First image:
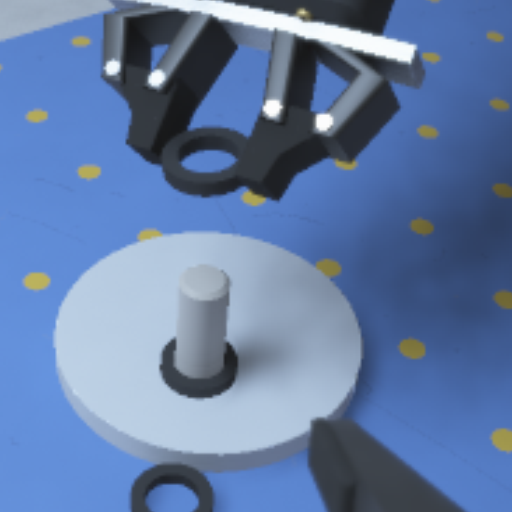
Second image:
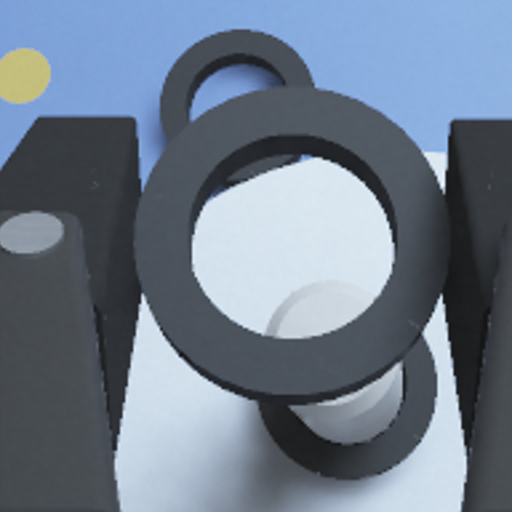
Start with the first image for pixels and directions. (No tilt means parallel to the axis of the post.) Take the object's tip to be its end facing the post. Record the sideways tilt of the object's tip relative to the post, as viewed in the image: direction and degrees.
Right, 6°
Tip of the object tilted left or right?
Right
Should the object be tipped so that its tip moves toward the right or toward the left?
Its tip should move toward the left.
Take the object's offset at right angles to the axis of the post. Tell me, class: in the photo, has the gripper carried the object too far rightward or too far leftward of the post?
It has carried it too far leftward.
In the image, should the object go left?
No
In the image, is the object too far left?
Yes
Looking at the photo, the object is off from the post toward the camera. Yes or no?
Yes
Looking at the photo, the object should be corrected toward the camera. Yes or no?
No
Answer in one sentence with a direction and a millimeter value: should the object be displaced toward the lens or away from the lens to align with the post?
It should be displaced 2.3 mm away from the lens.
